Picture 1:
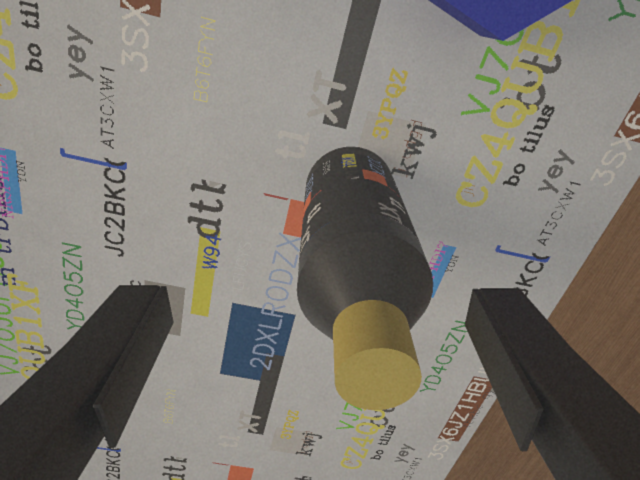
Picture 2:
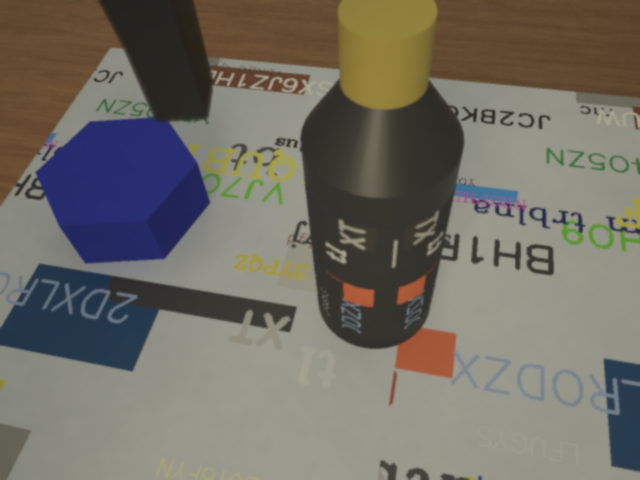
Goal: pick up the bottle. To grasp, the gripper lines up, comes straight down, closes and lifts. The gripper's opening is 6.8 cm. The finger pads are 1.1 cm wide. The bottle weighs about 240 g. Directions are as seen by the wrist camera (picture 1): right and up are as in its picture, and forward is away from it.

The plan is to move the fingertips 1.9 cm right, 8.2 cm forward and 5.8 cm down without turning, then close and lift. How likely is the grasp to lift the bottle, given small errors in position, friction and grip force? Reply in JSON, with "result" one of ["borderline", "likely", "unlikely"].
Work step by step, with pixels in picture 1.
Open fingertips: [284, 411] and [445, 412]
Their height above the table: 13.7 cm
Way in: clear.
Between the pads: nothing. They close 2.6 cm to the side of it.
Answer: {"result": "unlikely"}
